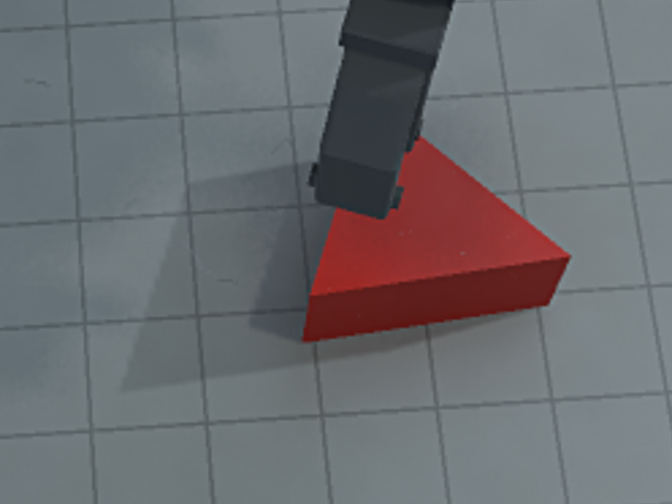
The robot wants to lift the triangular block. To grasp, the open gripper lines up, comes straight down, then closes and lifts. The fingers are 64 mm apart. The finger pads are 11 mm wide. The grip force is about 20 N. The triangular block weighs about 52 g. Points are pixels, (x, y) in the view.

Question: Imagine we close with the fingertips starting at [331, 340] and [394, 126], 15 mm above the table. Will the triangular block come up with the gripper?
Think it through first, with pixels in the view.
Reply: Way in: clear.
The fingers overlap it by 18 mm from their tips.
Width at the pads: 55 mm
Once gripped, the pads press on it about 25° from head-on.
Weight: about 52 g
Center of mass: [409, 240], 12 mm horizontally from the middle of where it's gripped
The pads can hold that.
Answer: Yes.
